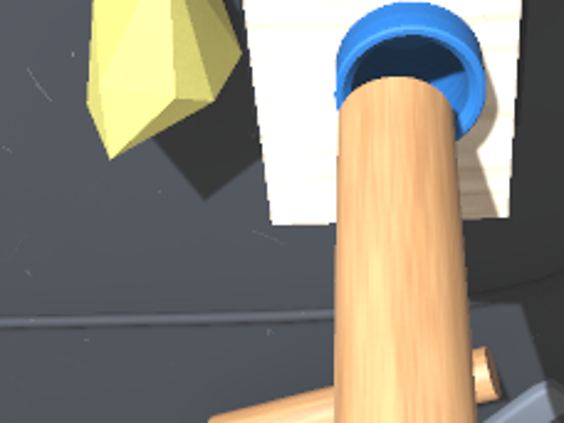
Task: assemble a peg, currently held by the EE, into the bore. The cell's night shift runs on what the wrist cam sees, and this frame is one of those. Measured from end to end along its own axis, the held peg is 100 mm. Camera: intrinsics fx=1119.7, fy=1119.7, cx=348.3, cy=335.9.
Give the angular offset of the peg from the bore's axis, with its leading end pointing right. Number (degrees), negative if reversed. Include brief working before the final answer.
Leading end at (395,122)
50 mm back along its center line: (404,394)
If it were straight, that would be at (402,361)
The difference has a component of 0.1 px right
At about 8.17 px/mm, that's 0.1 / 8.17 = 0.0 mm
Its rear end leans asin(0.0 / 50) = 0° that way
=> 0
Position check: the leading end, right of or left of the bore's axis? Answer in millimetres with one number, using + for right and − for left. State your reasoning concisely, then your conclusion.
Leading end at (395,122), bore at (410,95)
Gap along the axis ≈ 2.5 mm
Pushed straight in, it lands at (395,113)
Its miss has a component of 15.7 px left
Scale that way ≈ 6.57 px/mm
Offset = 15.7 / 6.57 = 2.4 mm
=> -2.4
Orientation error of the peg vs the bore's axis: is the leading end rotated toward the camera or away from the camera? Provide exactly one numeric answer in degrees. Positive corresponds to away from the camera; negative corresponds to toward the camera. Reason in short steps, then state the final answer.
Leading end at (395,122)
50 mm back along its center line: (404,394)
If it were straight, that would be at (402,361)
The difference has a component of 35.0 px away from the camera
At about 5.53 px/mm, that's 35.0 / 5.53 = 6.3 mm
Its rear end leans asin(6.3 / 50) = 7° that way, so its leading end points toward the camera
=> -7
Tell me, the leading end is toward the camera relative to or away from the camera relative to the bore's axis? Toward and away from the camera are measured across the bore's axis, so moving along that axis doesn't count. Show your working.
Leading end at (395,122), bore at (410,95)
Gap along the axis ≈ 2.5 mm
Pushed straight in, it lands at (395,113)
Its miss has a component of 17.3 px away from the camera
Scale that way ≈ 5.58 px/mm
Offset = 17.3 / 5.58 = 3.1 mm
=> Away
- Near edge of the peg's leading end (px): (393,76)
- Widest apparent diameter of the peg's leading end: 116 px
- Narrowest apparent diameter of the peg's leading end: 88 px
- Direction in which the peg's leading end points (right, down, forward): [0.00, -0.79, 0.61]
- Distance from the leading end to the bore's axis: 3.9 mm
